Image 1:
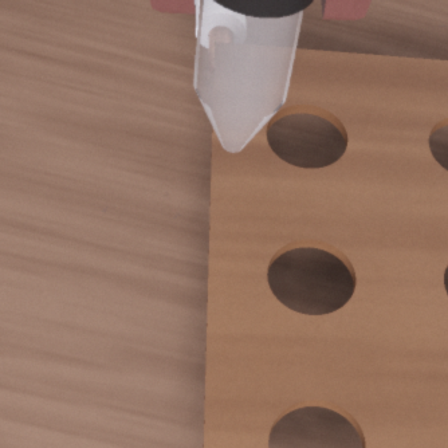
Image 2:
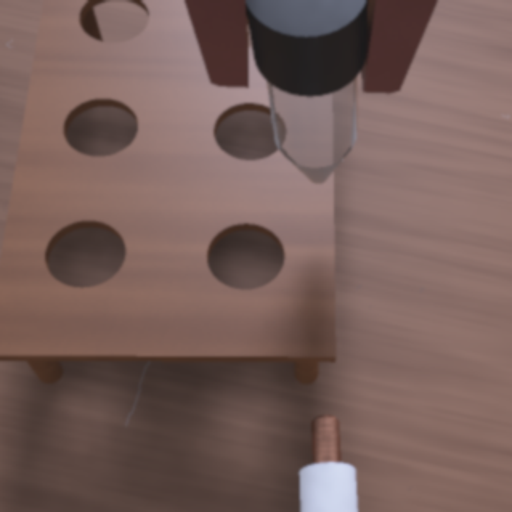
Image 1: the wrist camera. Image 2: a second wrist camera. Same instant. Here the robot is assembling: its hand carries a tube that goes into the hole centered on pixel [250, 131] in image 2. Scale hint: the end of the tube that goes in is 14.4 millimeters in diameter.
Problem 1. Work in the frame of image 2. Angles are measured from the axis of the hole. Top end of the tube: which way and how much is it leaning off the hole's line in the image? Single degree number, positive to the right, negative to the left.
-3°

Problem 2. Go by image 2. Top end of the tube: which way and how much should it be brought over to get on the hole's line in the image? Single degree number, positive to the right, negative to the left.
3°

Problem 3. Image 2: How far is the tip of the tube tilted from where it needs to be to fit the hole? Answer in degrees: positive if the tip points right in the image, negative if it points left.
+3°

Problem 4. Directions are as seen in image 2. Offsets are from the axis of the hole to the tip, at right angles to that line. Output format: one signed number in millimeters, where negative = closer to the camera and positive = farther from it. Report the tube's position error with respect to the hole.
-19

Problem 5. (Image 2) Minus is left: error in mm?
13 mm

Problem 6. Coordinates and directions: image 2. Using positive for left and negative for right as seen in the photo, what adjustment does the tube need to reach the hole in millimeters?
+13 mm

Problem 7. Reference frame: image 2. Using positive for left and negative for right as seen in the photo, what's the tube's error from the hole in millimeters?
-13 mm

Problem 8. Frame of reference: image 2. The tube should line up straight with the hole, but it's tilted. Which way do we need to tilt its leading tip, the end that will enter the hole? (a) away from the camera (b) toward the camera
b
